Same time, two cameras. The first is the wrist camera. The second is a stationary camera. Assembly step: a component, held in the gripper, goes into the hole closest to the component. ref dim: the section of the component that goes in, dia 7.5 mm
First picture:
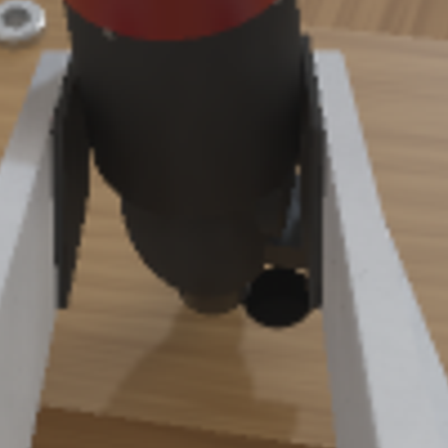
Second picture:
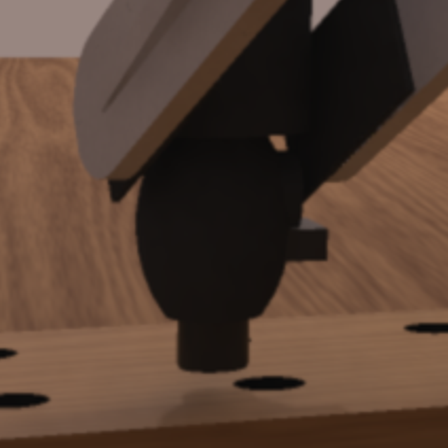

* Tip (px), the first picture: (214, 286)
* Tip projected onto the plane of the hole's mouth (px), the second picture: (212, 390)
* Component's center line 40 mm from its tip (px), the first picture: (184, 21)
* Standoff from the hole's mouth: 3 mm
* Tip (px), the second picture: (213, 366)
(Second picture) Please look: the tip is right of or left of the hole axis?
Left
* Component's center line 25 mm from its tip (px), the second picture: (215, 129)
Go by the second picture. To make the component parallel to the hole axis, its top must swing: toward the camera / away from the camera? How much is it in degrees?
0 degrees
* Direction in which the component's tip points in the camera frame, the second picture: [-0.02, 1.00, 0.06]
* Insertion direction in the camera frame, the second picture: [-0.02, 1.00, 0.06]
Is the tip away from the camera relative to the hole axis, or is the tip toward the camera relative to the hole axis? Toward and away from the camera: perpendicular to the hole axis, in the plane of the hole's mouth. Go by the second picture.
Toward
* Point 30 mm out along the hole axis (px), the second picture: (272, 103)
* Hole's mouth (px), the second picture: (269, 383)
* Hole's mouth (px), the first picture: (278, 297)
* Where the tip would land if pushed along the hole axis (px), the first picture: (215, 300)
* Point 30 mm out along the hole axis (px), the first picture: (266, 111)
